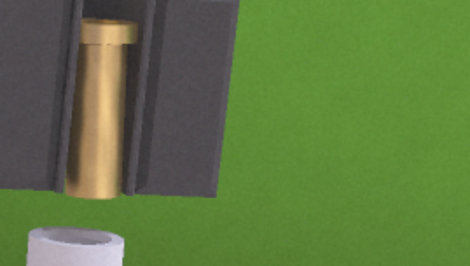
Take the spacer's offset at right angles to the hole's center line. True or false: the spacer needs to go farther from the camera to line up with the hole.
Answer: False
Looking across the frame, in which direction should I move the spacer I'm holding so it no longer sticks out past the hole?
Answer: To the left.
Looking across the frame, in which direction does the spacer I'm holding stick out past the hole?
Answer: To the right.
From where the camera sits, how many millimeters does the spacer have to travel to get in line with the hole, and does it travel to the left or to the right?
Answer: 1.4 mm, to the left
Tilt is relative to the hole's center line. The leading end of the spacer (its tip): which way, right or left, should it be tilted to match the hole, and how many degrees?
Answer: Left, 3°
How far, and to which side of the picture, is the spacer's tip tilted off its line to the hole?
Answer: 3° to the right
